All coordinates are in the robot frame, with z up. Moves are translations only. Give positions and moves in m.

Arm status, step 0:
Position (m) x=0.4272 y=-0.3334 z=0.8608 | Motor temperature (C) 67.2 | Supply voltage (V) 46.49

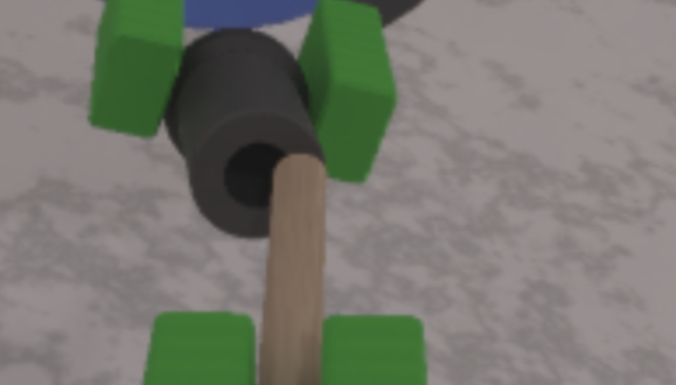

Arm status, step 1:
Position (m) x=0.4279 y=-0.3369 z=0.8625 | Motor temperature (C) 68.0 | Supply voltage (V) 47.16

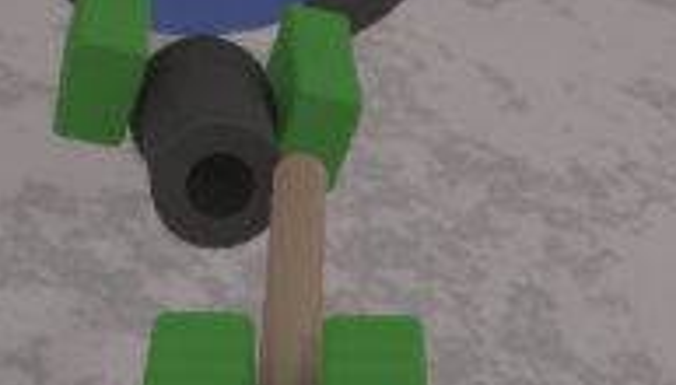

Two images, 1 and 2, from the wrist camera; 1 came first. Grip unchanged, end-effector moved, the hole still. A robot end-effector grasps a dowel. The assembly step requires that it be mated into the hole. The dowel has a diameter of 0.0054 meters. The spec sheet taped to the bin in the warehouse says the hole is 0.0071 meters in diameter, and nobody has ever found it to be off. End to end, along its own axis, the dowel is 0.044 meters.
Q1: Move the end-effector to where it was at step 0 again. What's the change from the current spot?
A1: x=-0.0007 y=0.0035 z=-0.0017
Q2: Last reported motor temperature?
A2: 68.0 C
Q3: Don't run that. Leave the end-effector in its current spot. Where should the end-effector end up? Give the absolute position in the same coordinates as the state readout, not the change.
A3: x=0.4279 y=-0.3369 z=0.8625
